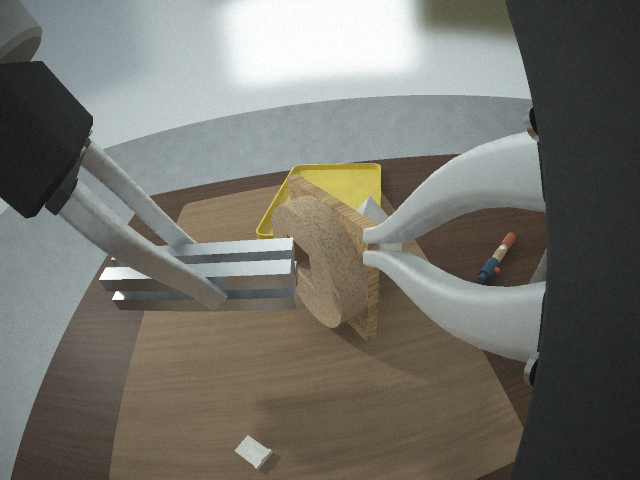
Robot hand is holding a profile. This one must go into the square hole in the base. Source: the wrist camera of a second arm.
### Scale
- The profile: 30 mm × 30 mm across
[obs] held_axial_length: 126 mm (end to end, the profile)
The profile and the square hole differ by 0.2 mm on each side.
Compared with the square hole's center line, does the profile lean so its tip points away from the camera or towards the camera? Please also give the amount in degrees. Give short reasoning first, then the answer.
If it were straight, the profile would be seen about 74° from end-on
It's seen about 96° from end-on
Its back end leans 96 - 74 = 22° away from the camera, so its tip points towards the camera
So: 22° towards

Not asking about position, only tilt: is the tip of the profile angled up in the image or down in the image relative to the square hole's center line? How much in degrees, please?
23° down
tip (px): (294, 273)
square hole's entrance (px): (299, 261)
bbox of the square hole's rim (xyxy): [287, 235, 312, 287]
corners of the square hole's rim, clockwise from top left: (287, 235), (307, 255), (312, 287), (293, 266)
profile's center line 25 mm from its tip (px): (253, 275)
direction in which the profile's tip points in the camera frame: [1.00, -0.06, -0.02]
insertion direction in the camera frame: [0.84, -0.39, 0.38]
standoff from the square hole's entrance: 20.0 mm
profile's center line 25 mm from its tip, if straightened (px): (256, 291)
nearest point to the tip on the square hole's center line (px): (276, 272)
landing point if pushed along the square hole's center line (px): (323, 259)
